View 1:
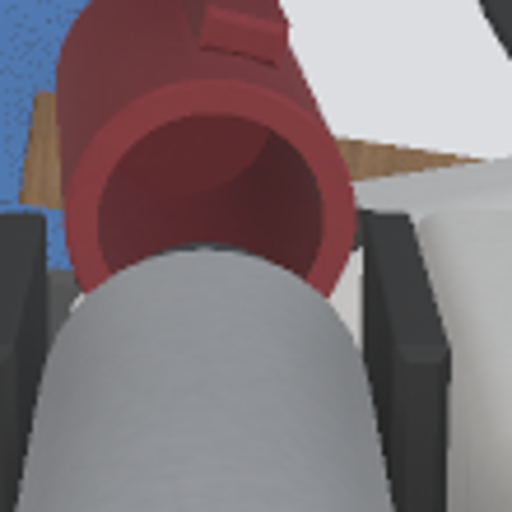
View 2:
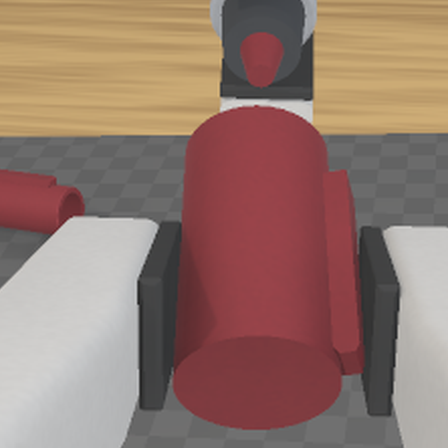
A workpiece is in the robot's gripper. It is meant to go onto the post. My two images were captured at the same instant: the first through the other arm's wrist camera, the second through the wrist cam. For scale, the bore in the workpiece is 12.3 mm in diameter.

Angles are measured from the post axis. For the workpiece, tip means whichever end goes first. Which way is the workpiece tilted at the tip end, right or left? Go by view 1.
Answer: Right

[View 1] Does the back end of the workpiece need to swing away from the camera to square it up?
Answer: Yes
